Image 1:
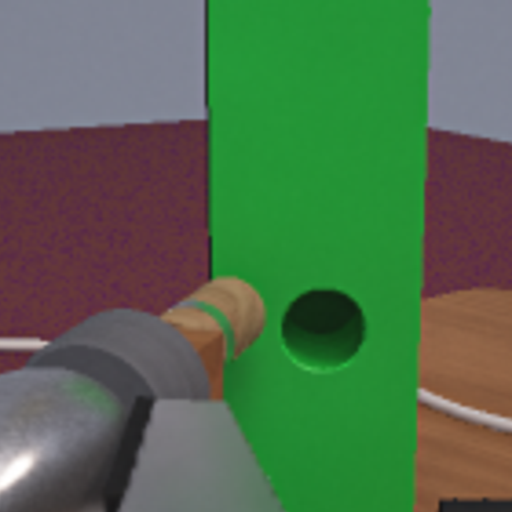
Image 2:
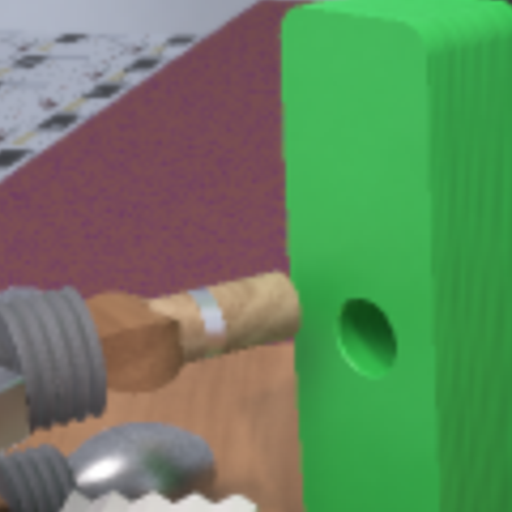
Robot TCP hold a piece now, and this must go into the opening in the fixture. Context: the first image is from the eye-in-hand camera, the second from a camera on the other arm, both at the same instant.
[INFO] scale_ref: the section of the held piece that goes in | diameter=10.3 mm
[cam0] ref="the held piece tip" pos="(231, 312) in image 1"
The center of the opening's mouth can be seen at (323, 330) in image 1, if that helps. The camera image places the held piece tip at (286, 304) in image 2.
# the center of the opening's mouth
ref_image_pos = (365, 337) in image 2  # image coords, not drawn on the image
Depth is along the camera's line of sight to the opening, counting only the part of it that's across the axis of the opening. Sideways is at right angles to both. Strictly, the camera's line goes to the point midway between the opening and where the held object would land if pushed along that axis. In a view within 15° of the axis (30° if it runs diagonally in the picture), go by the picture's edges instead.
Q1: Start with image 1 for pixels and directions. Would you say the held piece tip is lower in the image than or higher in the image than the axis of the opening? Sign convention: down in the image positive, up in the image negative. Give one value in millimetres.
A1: -4

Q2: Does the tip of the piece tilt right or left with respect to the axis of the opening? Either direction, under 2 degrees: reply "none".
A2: right

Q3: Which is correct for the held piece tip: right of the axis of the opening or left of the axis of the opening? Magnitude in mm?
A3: left, 13 mm

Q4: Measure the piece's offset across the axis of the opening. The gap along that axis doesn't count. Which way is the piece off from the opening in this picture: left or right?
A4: left

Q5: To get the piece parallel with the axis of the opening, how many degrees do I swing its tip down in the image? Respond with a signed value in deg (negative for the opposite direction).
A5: 1
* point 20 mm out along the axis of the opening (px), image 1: (326, 371)
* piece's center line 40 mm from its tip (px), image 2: (40, 361)
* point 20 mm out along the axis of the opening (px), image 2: (270, 376)
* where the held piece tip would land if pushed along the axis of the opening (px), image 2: (303, 297)
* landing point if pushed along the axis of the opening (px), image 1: (232, 305)

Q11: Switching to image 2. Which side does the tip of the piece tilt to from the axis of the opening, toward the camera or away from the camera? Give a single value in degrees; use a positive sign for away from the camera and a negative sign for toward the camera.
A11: -16

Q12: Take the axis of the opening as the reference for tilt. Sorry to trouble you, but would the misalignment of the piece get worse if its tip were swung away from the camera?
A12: No
